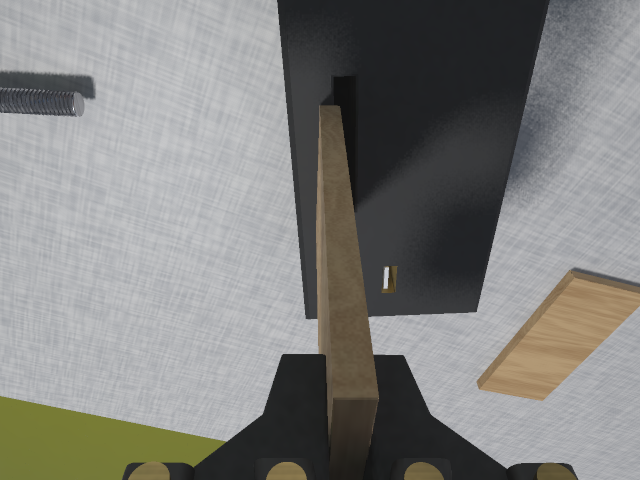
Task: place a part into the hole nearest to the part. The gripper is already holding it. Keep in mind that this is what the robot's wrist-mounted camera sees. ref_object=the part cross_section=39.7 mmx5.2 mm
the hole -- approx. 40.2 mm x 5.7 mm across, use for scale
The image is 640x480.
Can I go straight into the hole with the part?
Not yet. Twist the part 4 degrees counterclockwise, as seen from its rear end. Move the part 5.7 mm right and 6.2 mm towards the camera. Then push it straight in.
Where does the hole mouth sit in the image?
(345, 150)
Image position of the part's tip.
(326, 173)
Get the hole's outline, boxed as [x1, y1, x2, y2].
[333, 76, 356, 211]
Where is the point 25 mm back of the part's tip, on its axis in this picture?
(329, 225)
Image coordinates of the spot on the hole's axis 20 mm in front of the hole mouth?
(350, 188)
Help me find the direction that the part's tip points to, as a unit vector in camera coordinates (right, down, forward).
[-0.02, -0.62, 0.79]
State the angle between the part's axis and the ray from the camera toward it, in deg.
30
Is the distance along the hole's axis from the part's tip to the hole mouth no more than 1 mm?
yes
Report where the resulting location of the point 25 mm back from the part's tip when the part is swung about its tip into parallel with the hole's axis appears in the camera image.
(329, 224)
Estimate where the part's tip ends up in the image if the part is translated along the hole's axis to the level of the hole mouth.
(326, 172)
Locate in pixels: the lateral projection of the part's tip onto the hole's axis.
(345, 151)
